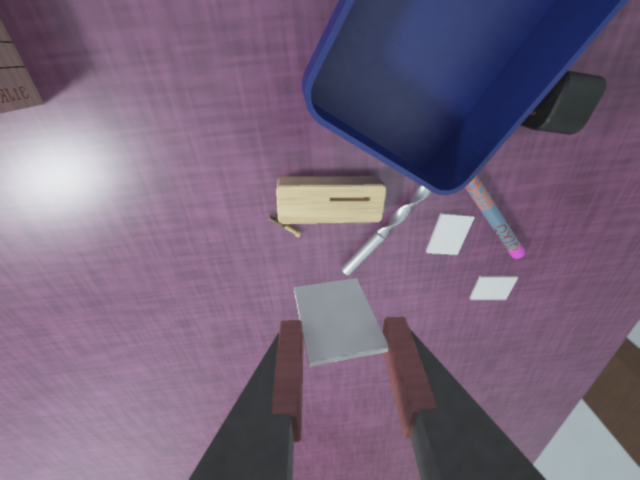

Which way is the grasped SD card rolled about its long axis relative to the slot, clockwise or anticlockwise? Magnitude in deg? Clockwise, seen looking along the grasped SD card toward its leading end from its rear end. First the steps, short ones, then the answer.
Across its leading end, its midline runs from (294, 289) to (356, 279)
Matched to the slot, that would run from (294, 288) to (356, 280)
So it's rolled about 2° anticlockwise
Answer: Anticlockwise, 2°
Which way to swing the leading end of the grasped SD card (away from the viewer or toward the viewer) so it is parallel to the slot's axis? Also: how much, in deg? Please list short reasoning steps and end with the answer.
If it were straight, the grasped SD card would be seen about 42° from end-on
It's seen about 43° from end-on
Its rear end leans 43 - 42 = 1° away from the viewer, so its leading end points toward the viewer
Answer: Away, 1°
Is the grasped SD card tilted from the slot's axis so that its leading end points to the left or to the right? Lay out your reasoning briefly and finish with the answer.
Leading end at (325, 284)
30 mm back along its center line: (347, 351)
If it were straight, that would be at (335, 352)
The difference has a component of 11.6 px to the right
At about 3.4 px/mm, that's 11.6 / 3.4 = 3.4 mm
Its rear end leans asin(3.4 / 30) = 7° that way, so its leading end points to the left
Answer: Left
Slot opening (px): (350, 199)
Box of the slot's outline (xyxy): [329, 197, 370, 201]
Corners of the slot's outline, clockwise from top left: (329, 197), (370, 197), (370, 201), (329, 201)
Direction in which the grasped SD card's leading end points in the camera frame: [-0.20, -0.53, 0.82]
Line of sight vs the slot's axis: 27°
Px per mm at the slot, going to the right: 1.7
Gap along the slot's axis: 72.8 mm
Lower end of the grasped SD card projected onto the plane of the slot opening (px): (313, 201)
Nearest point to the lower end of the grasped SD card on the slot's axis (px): (382, 279)
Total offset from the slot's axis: 21.7 mm
